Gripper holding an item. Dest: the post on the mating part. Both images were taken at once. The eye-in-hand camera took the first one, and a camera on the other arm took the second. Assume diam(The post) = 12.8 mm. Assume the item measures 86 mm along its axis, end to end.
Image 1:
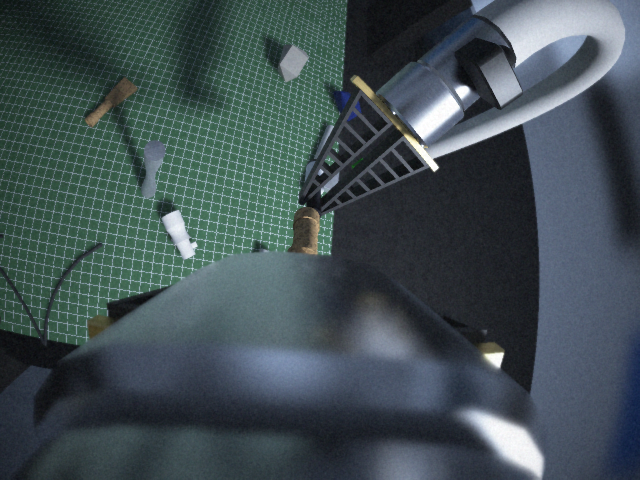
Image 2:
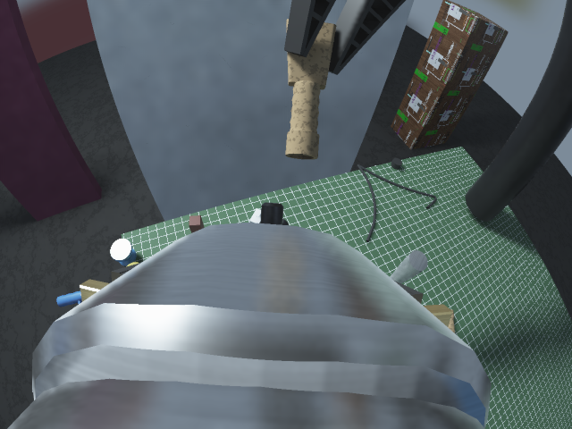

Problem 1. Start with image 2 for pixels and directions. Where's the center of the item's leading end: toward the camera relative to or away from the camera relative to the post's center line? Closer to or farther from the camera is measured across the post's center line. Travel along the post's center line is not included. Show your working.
Image 2: leading end at (301, 157), post at (272, 202)
Image 1: leading end at (306, 217), post at (313, 216)
Let g be the gap along the axis, d the offset away from image 2's camera, and s the offset to the right in image 2
s ≈ 13.8 mm
In image 2 it looks 26.0 mm out along the axis: 1.0 g + 0.02 d = 26.0
In image 1 it looks -4.4 mm across the axis (right is positive): -0.7 d - 0.71 s = -4.4
Solving: g = 26.2 mm, d = -7.7 mm
Answer: toward
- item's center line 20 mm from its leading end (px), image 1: (305, 234)
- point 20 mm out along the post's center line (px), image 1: (312, 230)
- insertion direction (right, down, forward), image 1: [0.00, -0.60, 0.80]
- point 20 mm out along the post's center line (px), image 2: (275, 167)
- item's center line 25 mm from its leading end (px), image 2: (304, 113)
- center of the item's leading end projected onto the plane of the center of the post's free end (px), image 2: (297, 205)
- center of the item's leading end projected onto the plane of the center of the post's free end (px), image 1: (308, 199)
